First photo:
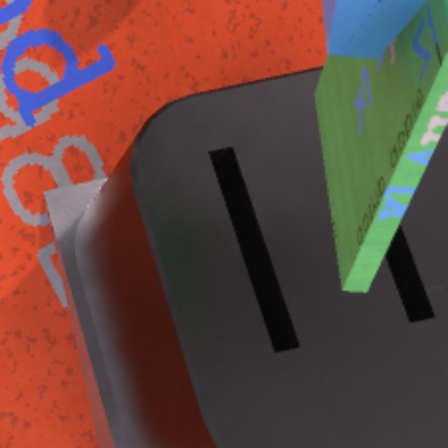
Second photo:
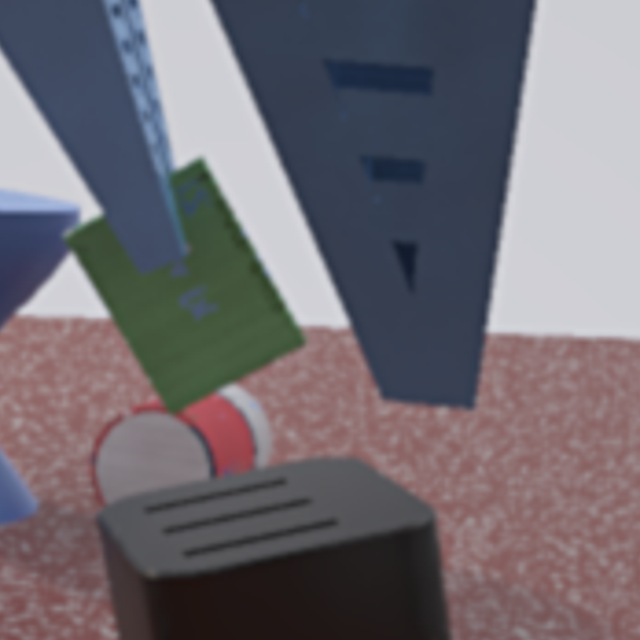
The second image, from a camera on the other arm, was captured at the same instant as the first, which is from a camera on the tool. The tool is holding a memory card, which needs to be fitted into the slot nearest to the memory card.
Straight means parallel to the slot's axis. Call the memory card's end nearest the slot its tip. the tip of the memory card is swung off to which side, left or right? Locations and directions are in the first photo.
right
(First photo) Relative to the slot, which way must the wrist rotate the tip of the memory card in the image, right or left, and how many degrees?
Left, 5 degrees
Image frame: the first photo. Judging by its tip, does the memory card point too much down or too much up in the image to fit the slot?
down
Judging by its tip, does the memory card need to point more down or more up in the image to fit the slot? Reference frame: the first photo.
up
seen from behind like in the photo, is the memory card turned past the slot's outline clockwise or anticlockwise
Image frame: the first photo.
clockwise
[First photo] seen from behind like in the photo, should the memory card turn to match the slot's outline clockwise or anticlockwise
anticlockwise
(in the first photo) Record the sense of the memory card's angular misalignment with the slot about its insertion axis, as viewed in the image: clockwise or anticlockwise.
clockwise
